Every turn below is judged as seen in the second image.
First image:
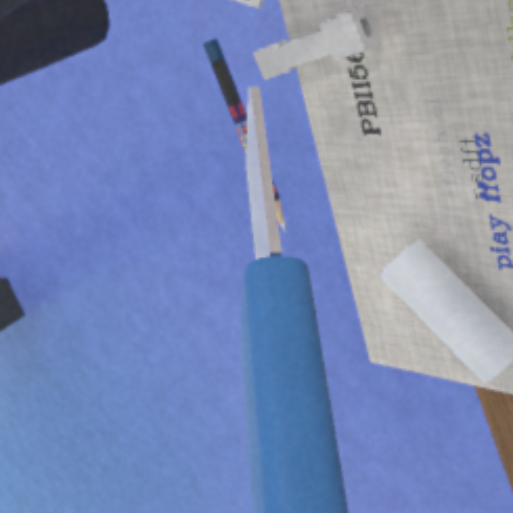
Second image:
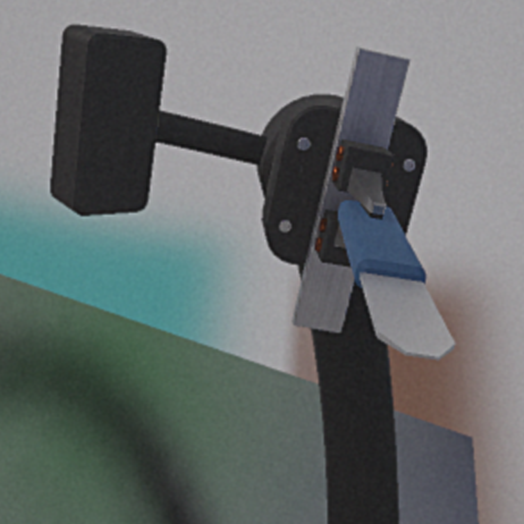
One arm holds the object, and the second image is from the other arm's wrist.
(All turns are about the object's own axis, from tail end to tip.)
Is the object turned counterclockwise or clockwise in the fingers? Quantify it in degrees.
counterclockwise, 3°

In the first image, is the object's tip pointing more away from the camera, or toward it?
away
